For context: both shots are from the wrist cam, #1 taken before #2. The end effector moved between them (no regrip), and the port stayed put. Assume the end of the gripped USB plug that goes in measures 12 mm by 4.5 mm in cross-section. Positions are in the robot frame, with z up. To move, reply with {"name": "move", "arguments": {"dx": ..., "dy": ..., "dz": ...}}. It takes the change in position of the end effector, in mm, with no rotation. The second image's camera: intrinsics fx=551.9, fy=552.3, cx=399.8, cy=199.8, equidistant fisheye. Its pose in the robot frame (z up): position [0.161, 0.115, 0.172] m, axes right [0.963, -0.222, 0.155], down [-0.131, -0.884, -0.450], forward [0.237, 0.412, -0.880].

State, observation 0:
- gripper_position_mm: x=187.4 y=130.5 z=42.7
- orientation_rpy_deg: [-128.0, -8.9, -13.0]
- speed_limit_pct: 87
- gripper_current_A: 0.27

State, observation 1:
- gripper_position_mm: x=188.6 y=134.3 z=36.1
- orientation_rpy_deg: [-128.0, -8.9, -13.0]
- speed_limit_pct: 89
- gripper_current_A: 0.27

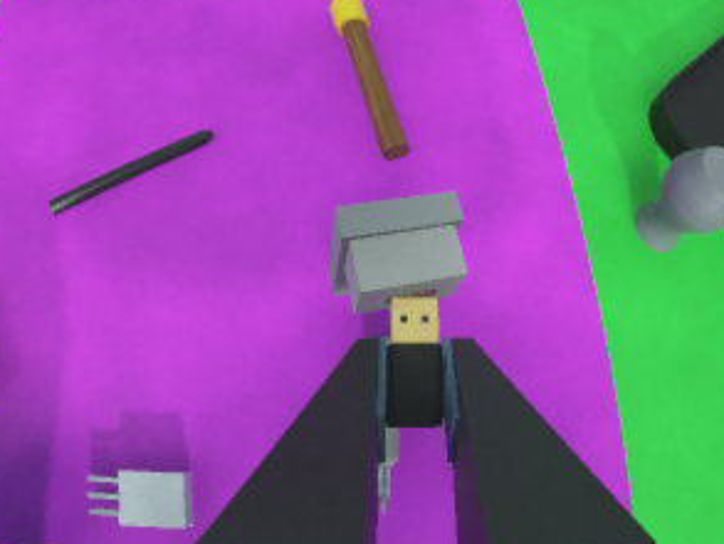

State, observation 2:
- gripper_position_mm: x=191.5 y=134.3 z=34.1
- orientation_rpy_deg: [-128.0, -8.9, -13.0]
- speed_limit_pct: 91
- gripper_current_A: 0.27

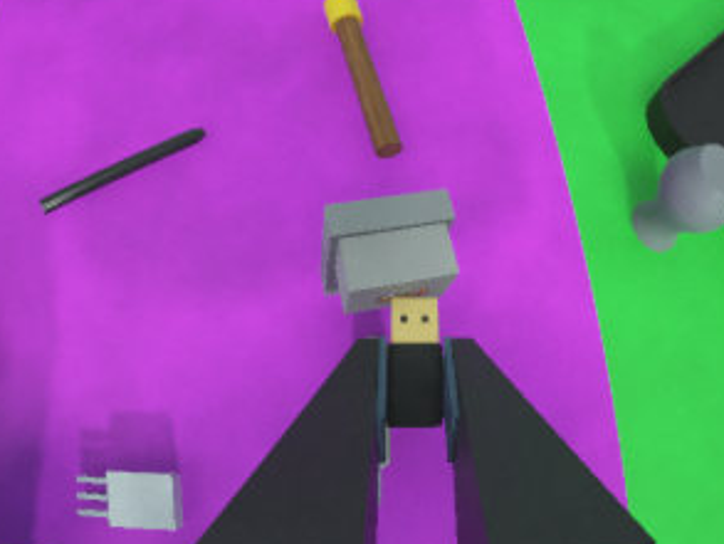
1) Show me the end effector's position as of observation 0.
x=187.4 y=130.5 z=42.7

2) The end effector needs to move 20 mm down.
{"name": "move", "arguments": {"dx": 0.0, "dy": 0.0, "dz": -20.0}}
